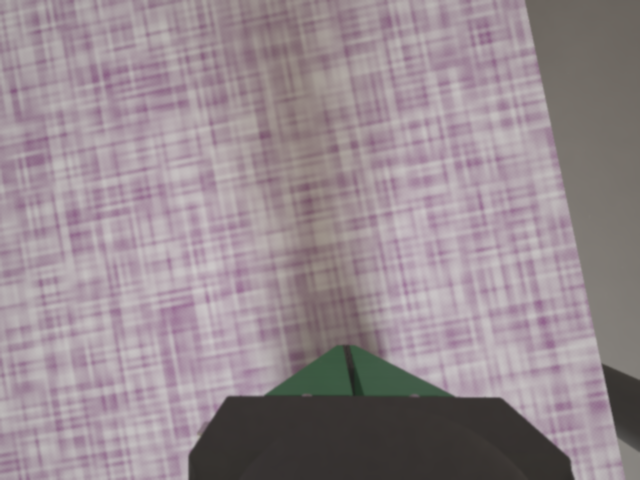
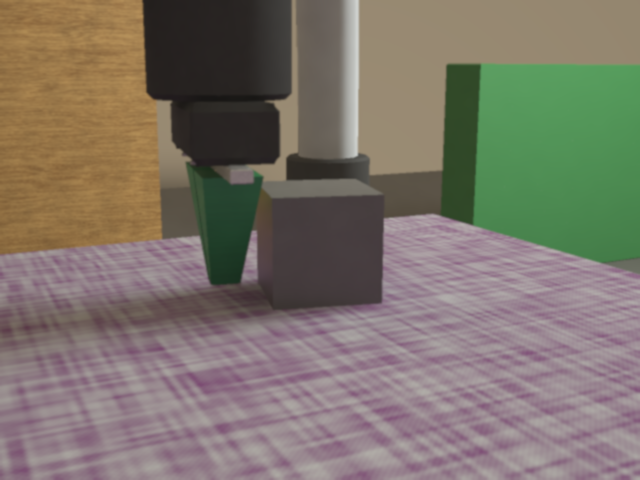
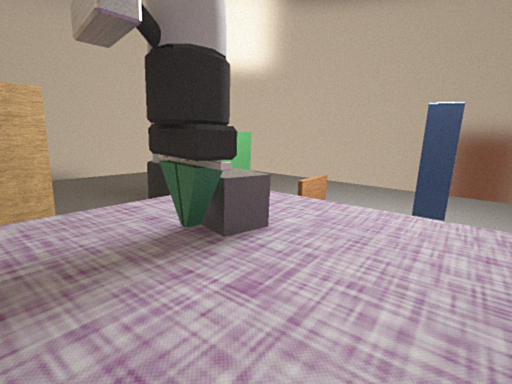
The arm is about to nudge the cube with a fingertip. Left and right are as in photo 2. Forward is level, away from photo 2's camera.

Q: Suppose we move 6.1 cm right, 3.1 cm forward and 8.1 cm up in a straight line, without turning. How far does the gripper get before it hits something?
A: About 1.3 cm
